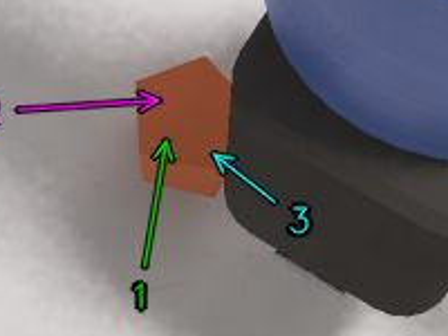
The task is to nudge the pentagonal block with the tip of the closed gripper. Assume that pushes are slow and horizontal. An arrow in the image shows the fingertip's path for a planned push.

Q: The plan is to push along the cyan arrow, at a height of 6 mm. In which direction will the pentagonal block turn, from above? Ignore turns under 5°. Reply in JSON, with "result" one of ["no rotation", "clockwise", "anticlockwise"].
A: {"result": "no rotation"}
